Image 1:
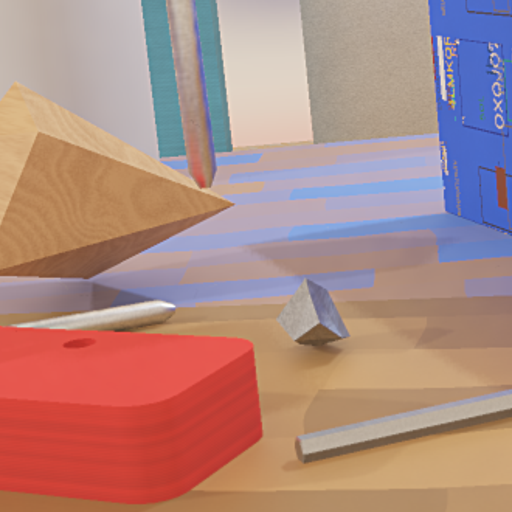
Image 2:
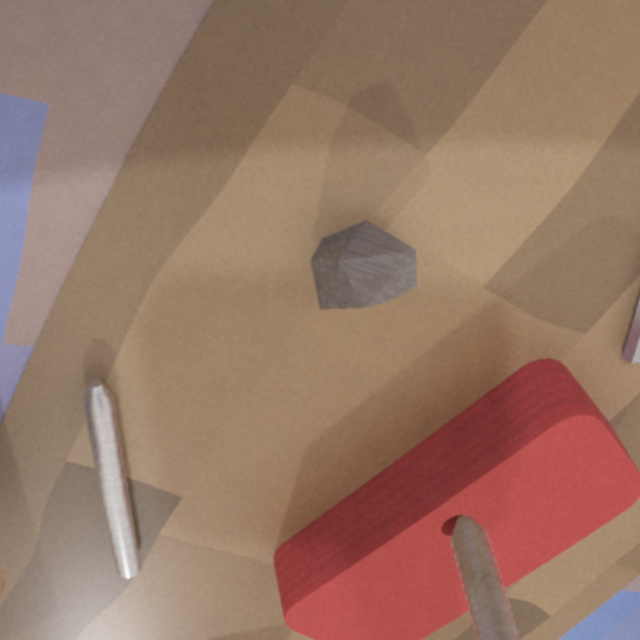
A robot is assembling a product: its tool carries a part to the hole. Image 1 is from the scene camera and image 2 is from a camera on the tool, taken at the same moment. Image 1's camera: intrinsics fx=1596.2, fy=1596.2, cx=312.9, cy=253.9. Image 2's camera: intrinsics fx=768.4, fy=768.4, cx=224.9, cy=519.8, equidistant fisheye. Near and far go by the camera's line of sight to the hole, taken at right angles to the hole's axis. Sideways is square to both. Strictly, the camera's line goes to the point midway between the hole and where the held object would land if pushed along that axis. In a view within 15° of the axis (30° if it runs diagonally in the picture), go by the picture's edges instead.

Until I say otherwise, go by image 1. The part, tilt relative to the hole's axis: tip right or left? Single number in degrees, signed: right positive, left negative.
1

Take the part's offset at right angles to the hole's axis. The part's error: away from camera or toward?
Away from the camera.

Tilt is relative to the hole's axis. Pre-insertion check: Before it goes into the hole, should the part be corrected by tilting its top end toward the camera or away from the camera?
Its top end should be tilted 5° toward the camera.

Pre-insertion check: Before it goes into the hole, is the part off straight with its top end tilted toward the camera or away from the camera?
Its top end is tilted 5° away from the camera.
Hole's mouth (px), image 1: (79, 343)
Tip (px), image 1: (205, 187)
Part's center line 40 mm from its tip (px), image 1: (182, 17)
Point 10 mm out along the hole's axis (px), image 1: (73, 300)
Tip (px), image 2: (463, 520)
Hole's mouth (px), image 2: (456, 525)
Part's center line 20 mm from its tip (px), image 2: (490, 612)
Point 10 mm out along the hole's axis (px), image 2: (468, 557)
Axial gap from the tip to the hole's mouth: 27.8 mm
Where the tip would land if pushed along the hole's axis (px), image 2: (420, 417)
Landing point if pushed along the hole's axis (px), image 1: (218, 301)
